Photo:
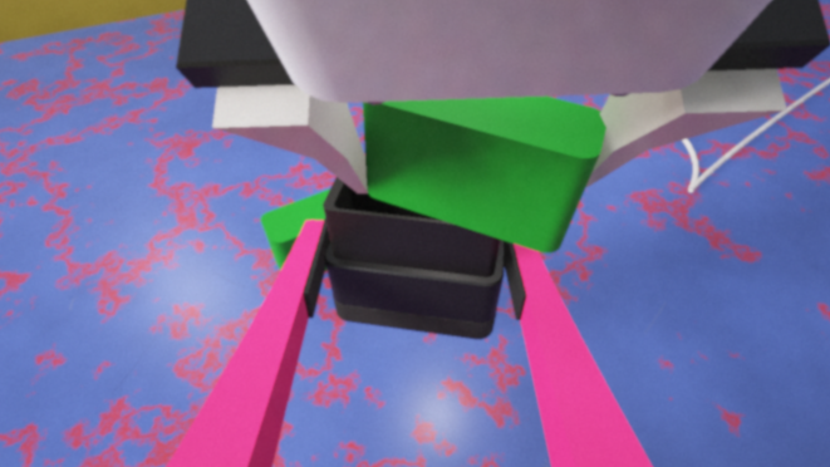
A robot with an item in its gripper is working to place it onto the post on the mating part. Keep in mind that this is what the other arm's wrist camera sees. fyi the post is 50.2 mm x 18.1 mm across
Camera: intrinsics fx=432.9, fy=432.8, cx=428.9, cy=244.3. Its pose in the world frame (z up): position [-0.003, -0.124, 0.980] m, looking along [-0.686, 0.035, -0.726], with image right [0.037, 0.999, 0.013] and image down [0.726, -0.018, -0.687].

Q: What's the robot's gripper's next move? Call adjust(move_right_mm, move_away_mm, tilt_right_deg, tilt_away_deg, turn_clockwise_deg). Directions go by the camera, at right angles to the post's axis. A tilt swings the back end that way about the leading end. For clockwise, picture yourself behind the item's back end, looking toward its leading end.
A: adjust(-14.5, 2.7, -3, 1, -13)
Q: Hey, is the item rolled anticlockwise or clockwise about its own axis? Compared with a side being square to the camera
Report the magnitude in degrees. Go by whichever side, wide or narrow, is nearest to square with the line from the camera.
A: 12.1° clockwise
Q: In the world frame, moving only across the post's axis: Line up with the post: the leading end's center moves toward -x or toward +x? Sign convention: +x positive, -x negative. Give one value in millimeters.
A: -4
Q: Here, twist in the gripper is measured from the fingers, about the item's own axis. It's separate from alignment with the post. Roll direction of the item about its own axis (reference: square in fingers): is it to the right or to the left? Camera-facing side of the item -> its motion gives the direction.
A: Left
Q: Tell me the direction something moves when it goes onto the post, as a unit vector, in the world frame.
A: [0.02, 0.00, -1.00]
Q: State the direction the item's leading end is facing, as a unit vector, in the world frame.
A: [-0.01, -0.05, -1.00]
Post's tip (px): (415, 198)
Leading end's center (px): (467, 199)
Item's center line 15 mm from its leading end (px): (475, 154)
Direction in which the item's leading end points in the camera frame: [-0.07, 0.68, 0.73]
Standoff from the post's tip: 2 mm
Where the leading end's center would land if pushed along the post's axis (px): (466, 206)
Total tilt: 3.3°
